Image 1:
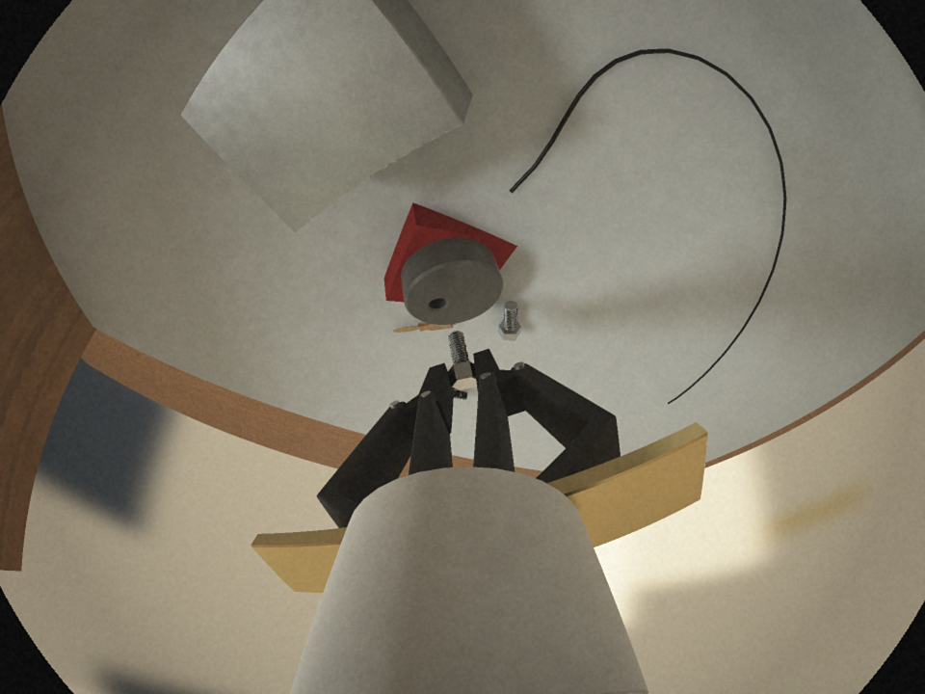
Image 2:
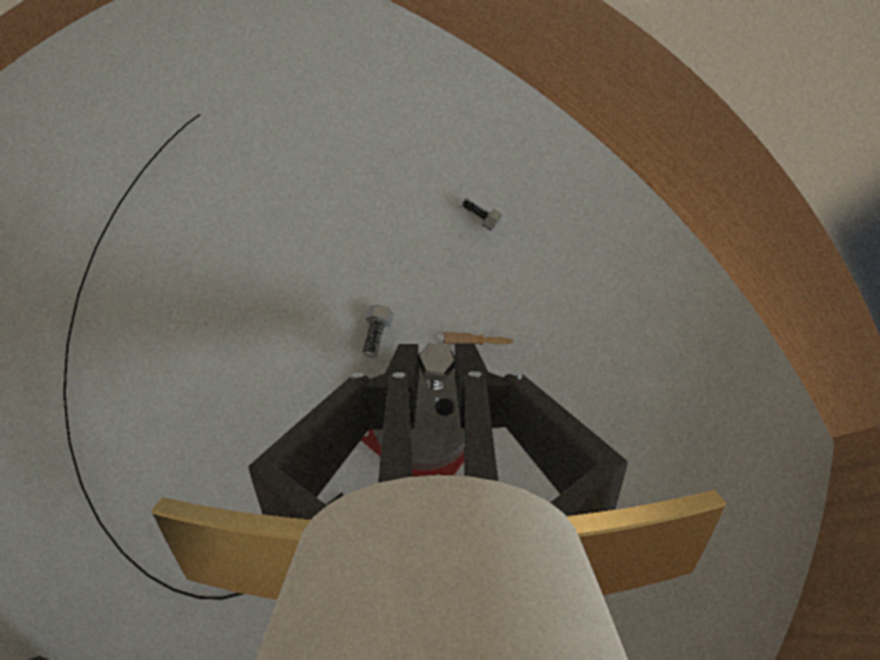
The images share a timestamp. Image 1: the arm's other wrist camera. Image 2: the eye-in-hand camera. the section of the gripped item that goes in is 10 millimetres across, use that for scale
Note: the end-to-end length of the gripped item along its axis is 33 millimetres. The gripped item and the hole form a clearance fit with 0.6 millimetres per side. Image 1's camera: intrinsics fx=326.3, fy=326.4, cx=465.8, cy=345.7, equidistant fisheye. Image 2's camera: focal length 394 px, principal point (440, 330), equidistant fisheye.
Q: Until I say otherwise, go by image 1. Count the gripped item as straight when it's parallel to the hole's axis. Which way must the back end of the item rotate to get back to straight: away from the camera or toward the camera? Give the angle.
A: Away from the camera, 4°
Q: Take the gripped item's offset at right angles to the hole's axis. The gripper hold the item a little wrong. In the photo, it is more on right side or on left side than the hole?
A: Right side
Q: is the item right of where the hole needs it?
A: yes
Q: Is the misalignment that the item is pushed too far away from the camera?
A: Yes
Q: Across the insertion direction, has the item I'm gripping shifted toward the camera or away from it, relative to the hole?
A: It has shifted away from the camera.
